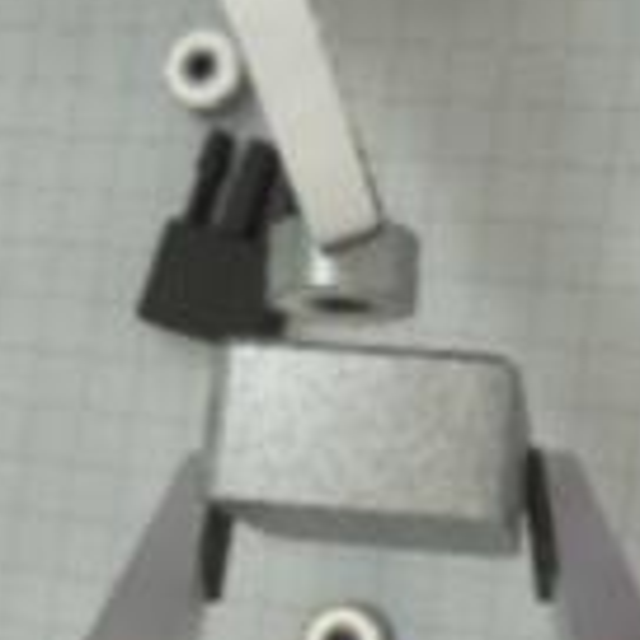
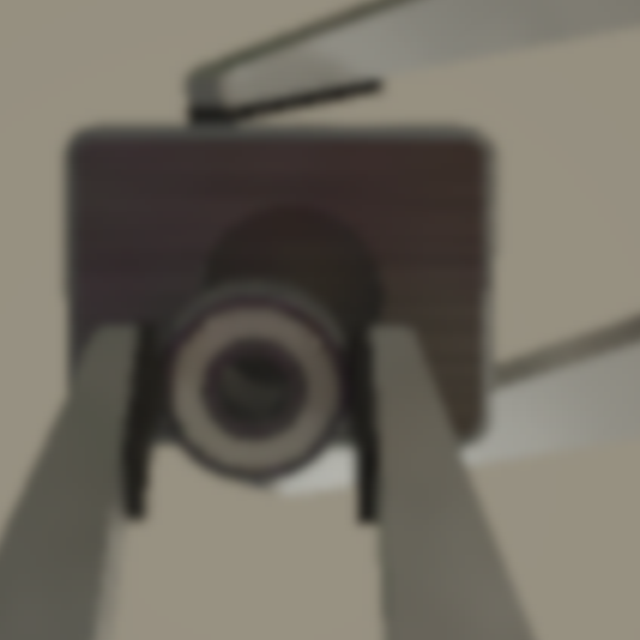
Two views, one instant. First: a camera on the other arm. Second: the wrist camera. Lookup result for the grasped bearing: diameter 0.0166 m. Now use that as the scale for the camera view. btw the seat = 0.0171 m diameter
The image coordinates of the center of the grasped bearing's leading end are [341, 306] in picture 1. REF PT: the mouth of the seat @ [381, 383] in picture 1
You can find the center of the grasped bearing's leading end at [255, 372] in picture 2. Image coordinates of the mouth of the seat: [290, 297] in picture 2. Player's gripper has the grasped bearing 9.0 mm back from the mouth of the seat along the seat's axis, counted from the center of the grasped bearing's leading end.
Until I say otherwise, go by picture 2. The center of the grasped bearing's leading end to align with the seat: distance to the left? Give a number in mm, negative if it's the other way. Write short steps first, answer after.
Leading end at [255, 372], seat at [290, 297]
Gap along the axis ≈ 9.0 mm
Pushed straight in, it lands at [257, 359]
Its miss has a component of 32.9 px to the left
Scale that way ≈ 10.78 px/mm
Offset = 32.9 / 10.78 = 3.1 mm
=> -3.1

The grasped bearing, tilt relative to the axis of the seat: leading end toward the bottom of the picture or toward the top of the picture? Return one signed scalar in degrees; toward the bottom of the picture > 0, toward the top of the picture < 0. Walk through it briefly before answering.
Leading end at [255, 372]
10 mm back along its center line: [253, 393]
If it were straight, that would be at [253, 389]
The difference has a component of 4.8 px toward the bottom of the picture
At about 11.85 px/mm, that's 4.8 / 11.85 = 0.4 mm
Its back end leans asin(0.4 / 10) = 2° that way, so its leading end points toward the top of the picture
=> -2

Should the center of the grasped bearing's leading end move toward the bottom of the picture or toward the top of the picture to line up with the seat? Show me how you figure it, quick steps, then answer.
Leading end at [255, 372], seat at [290, 297]
Gap along the axis ≈ 9.0 mm
Pushed straight in, it lands at [257, 359]
Its miss has a component of 61.8 px toward the bottom of the picture
Scale that way ≈ 10.73 px/mm
Offset = 61.8 / 10.73 = 5.8 mm
=> Up

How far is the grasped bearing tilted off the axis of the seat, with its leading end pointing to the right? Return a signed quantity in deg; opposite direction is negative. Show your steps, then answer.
Leading end at [255, 372]
10 mm back along its center line: [253, 393]
If it were straight, that would be at [253, 389]
The difference has a component of 0.1 px to the left
At about 11.97 px/mm, that's 0.1 / 11.97 = 0.0 mm
Its back end leans asin(0.0 / 10) = 0° that way
=> 0
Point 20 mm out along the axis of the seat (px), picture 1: [399, 204]
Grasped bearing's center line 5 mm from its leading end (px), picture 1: [344, 262]
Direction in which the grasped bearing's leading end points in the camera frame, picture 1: [-0.06, 0.99, -0.12]
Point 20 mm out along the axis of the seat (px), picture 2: [290, 321]
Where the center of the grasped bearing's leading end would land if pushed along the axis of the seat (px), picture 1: [333, 385]
